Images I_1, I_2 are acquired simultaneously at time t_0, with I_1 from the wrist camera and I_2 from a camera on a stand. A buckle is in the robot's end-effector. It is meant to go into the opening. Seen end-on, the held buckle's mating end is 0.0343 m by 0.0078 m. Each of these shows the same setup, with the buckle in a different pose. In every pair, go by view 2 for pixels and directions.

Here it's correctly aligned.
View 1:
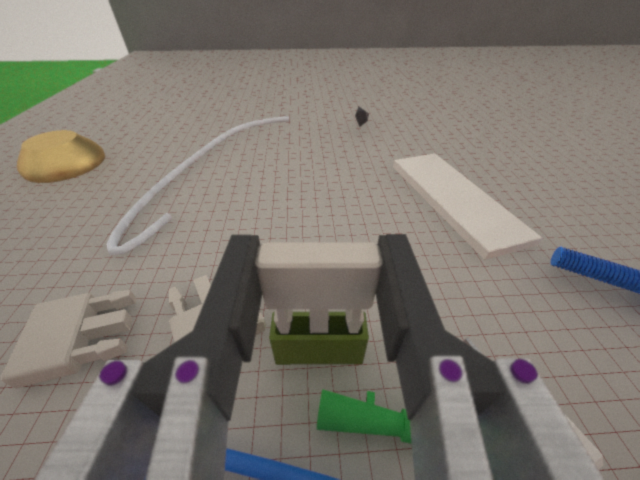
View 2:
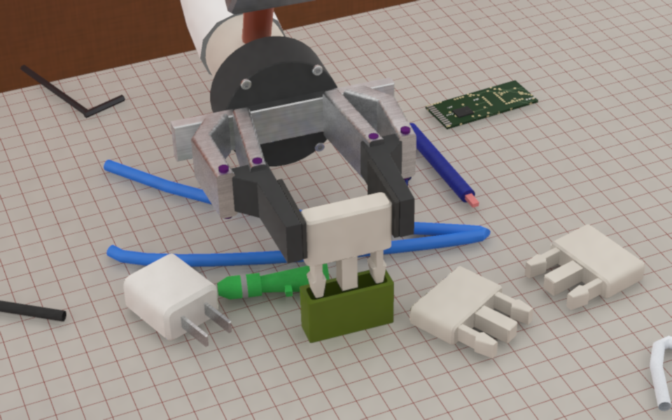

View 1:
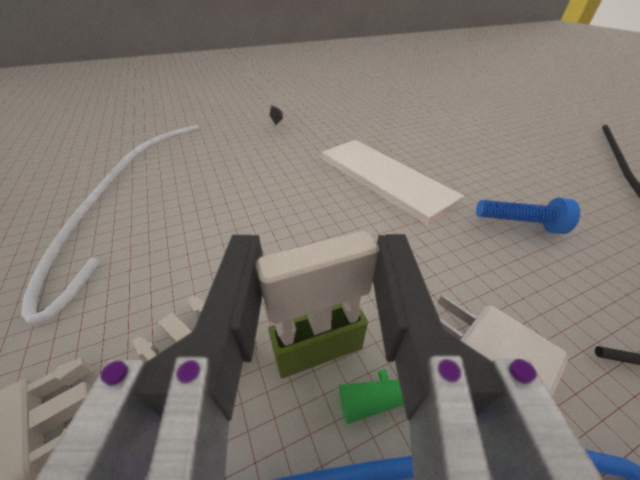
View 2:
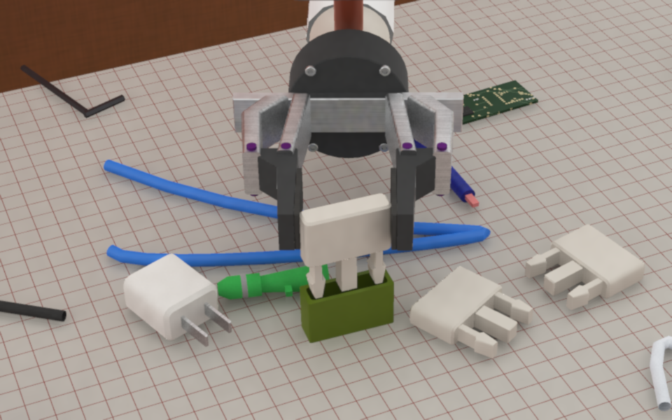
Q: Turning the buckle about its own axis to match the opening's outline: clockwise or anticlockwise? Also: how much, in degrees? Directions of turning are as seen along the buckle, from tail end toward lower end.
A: 0.0 degrees
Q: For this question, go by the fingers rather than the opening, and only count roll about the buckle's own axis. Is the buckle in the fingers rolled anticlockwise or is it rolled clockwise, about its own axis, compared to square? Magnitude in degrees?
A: Anticlockwise, 20.4 degrees
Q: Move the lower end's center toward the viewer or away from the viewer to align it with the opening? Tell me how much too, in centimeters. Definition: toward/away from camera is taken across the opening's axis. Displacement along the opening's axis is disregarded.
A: Away, 0.01 cm
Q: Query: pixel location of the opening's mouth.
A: [346, 285]
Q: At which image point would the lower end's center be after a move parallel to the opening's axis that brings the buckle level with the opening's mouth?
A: [346, 285]
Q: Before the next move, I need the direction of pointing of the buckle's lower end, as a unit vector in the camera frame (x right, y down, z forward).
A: [0.01, 0.79, 0.61]
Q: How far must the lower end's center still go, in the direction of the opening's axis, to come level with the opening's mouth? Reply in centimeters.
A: 0.02 cm

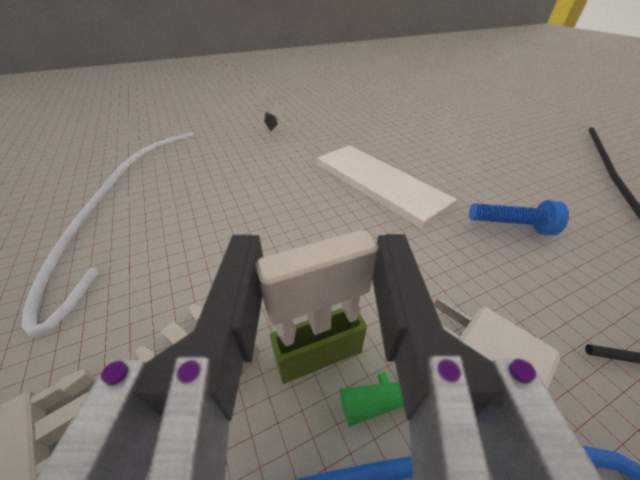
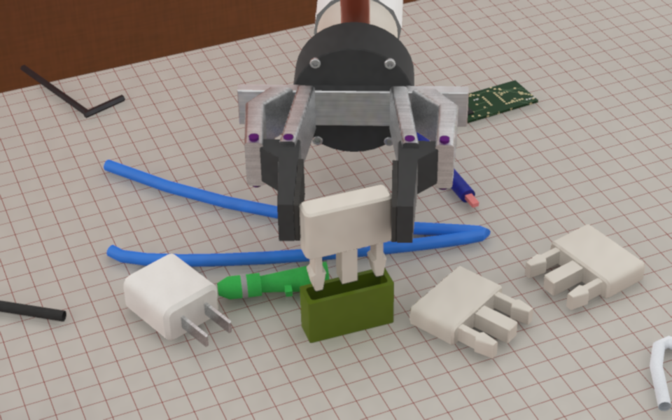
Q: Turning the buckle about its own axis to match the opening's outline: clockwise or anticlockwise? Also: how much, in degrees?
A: 0.0 degrees
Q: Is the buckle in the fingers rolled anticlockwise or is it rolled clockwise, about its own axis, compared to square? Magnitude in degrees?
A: Anticlockwise, 21.9 degrees
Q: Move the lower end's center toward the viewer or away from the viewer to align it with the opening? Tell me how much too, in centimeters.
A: Away, 0.01 cm
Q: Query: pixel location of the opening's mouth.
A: [346, 285]
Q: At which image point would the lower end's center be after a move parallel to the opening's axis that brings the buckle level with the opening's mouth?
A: [346, 285]
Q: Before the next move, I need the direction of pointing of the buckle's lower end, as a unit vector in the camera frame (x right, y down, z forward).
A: [0.02, 0.80, 0.60]
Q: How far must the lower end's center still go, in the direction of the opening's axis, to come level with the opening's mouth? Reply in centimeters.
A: 0.45 cm

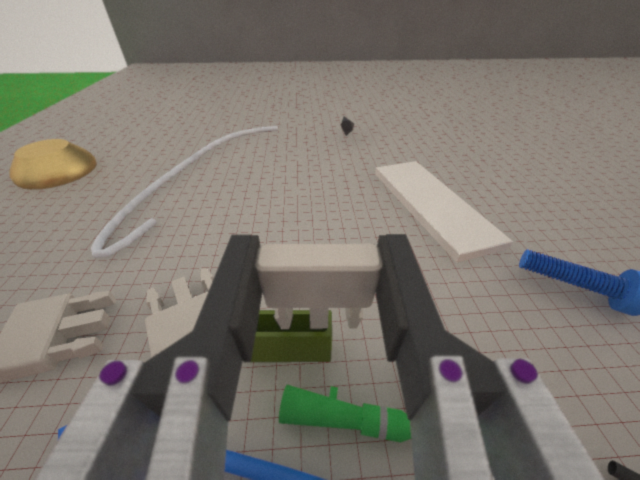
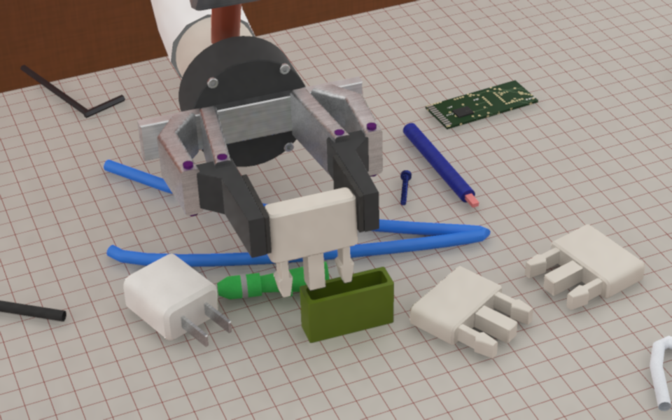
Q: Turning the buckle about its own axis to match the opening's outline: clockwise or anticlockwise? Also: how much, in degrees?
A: 0.0 degrees
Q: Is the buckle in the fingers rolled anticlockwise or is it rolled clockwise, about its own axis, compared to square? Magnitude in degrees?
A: 0.0 degrees
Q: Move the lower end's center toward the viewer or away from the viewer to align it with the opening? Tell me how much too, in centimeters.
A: Away, 0.34 cm
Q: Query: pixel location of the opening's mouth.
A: [346, 285]
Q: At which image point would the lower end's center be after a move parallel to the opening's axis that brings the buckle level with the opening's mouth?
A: [315, 291]
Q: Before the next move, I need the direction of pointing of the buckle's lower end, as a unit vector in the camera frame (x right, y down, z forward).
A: [0.05, 0.85, 0.53]
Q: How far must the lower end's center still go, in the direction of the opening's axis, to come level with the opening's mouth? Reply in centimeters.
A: 0.37 cm
